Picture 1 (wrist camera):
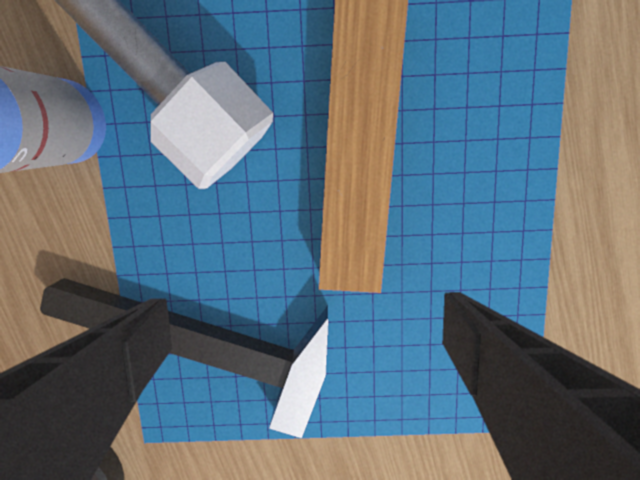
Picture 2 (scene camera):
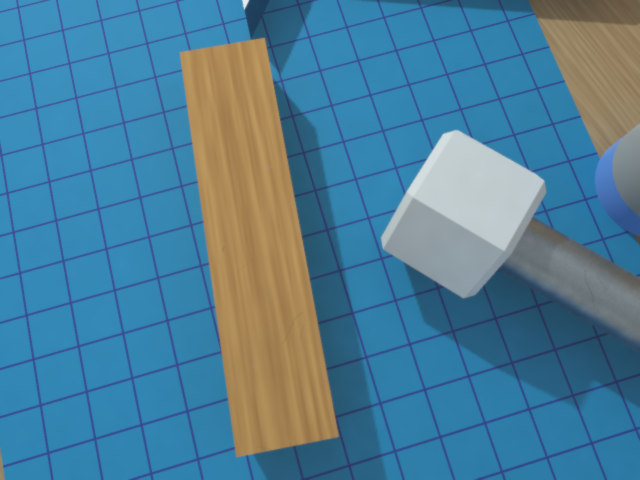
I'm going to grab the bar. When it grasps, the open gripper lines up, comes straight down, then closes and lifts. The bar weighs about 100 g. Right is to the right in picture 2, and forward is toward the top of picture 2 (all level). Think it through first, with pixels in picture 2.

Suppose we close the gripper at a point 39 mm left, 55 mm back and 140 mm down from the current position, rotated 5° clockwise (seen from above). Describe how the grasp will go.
Open fingertips: (98, 274) and (287, 242)
Their height above the table: 19 mm
Way in: a finger hits the bar at (285, 216).
Answer: A finger hits the bar on the way in.
